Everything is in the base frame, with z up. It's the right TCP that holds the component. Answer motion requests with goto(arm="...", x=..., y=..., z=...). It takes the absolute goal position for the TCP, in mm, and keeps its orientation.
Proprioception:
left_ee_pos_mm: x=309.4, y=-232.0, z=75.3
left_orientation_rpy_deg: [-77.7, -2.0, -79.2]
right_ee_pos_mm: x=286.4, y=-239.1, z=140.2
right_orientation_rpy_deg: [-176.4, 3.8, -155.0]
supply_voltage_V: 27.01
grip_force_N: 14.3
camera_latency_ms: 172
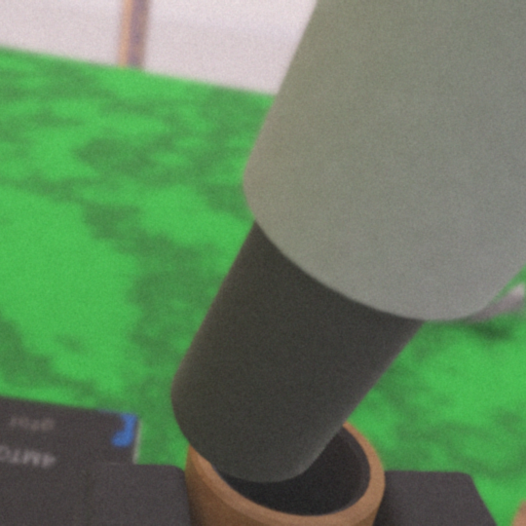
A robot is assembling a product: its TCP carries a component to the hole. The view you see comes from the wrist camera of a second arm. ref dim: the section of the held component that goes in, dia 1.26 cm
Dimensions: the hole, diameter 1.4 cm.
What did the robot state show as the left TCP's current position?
x=309.4, y=-232.0, z=75.3
